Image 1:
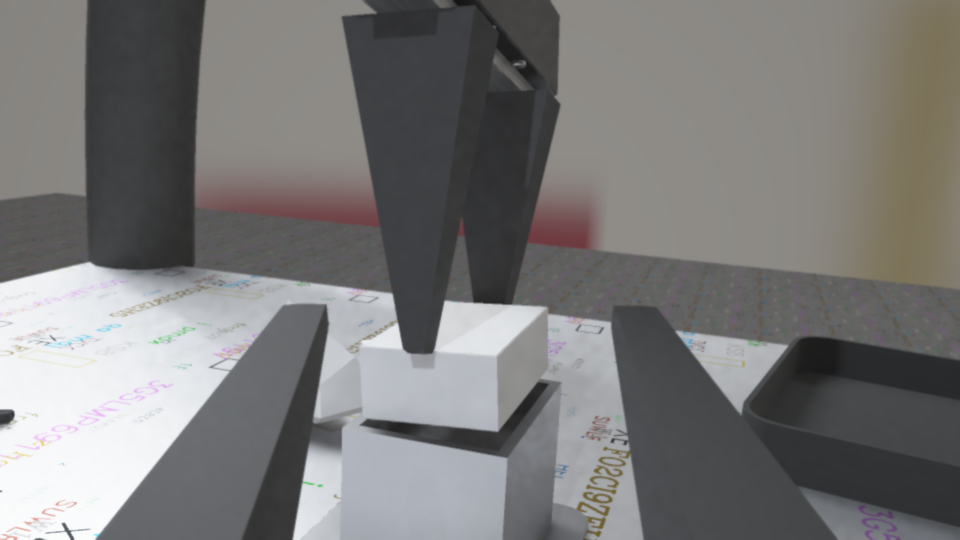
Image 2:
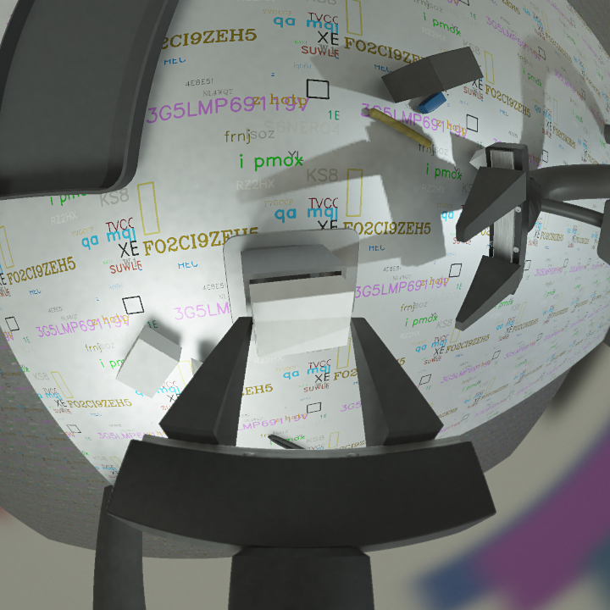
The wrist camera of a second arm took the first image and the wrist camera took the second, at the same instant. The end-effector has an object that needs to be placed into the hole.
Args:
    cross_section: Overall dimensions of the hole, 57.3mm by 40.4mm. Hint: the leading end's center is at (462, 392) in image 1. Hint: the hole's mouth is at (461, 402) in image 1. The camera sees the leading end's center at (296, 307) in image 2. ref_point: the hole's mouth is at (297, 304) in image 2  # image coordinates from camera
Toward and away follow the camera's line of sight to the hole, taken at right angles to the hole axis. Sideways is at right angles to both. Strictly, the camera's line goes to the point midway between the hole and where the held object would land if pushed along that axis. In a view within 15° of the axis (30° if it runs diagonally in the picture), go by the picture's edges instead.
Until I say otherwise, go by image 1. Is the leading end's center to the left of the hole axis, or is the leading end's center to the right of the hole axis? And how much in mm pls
right, 0.1 mm
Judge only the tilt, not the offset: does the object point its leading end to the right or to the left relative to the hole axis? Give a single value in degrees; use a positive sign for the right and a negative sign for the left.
+4
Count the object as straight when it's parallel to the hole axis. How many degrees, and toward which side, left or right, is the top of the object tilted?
4 degrees, left
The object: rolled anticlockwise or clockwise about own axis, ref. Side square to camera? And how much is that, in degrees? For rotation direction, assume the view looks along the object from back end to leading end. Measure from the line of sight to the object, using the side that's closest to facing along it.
clockwise, 20°
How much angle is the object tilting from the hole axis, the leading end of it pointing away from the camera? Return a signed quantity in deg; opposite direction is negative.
-1
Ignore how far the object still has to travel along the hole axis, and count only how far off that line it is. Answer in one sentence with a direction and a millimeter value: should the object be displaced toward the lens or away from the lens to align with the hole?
It should be displaced 1.2 mm toward the lens.
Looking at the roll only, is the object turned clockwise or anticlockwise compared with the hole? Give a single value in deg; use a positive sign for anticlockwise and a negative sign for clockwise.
0
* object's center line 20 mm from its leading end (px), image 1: (461, 327)
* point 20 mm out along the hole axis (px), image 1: (465, 339)
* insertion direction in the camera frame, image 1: [-0.05, 0.98, 0.21]
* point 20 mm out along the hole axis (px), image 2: (305, 320)
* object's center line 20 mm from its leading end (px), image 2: (304, 325)
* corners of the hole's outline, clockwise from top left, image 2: (249, 279), (341, 270), (338, 325), (255, 336)
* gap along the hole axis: 2.9 mm
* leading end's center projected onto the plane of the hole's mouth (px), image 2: (295, 305)
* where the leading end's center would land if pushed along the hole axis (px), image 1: (462, 401)
